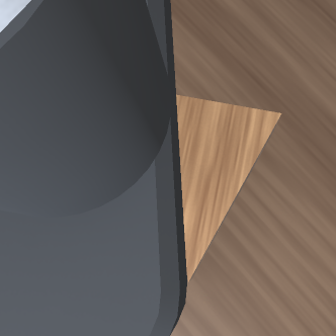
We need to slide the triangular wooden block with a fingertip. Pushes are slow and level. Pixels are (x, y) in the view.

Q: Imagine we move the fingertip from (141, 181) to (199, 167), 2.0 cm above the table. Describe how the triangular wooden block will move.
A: It slides along with almost no turn.
